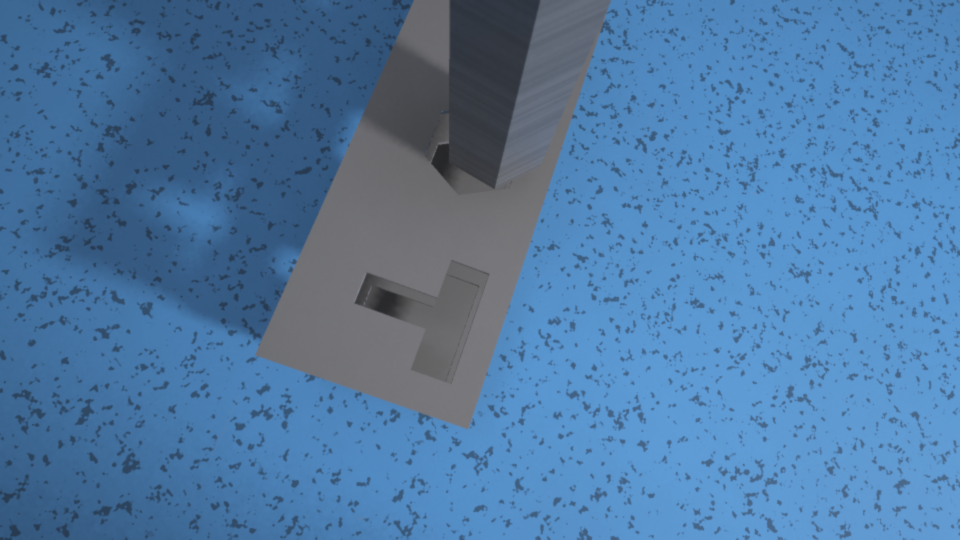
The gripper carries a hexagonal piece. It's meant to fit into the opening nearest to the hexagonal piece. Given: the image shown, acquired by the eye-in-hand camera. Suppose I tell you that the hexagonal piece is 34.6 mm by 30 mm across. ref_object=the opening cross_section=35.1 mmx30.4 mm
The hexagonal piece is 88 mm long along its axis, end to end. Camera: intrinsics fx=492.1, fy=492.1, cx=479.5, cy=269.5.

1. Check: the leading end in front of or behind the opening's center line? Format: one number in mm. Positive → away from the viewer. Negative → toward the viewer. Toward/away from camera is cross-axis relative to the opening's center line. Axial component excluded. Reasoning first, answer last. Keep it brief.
Leading end at (494, 140), opening at (475, 149)
Gap along the axis ≈ 5.3 mm
Pushed straight in, it lands at (492, 147)
Its miss has a component of 7.8 px away from the viewer
Scale that way ≈ 2.7 px/mm
Offset = 7.8 / 2.7 = 2.9 mm
Final answer: 2.9
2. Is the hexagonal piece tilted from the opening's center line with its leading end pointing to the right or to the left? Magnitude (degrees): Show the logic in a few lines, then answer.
Leading end at (494, 140)
50 mm back along its center line: (514, 38)
If it were straight, that would be at (531, 43)
The difference has a component of 17.1 px to the left
At about 4.31 px/mm, that's 17.1 / 4.31 = 4.0 mm
Its upper end leans asin(4.0 / 50) = 5° that way, so its leading end points to the right
Final answer: Right, 5°
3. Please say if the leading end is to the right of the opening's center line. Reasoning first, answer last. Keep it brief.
Leading end at (494, 140), opening at (475, 149)
Gap along the axis ≈ 5.3 mm
Pushed straight in, it lands at (492, 147)
Its miss has a component of 15.2 px to the right
Scale that way ≈ 2.94 px/mm
Offset = 15.2 / 2.94 = 5.2 mm
Final answer: Yes
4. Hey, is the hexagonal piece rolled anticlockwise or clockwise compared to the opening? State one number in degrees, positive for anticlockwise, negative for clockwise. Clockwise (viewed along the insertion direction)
18
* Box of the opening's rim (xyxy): [426, 106, 523, 194]
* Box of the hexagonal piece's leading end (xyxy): [449, 96, 540, 186]
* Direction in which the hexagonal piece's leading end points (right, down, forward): [-0.06, 0.22, 0.97]
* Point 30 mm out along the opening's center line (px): (489, 103)
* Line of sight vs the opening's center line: 26°
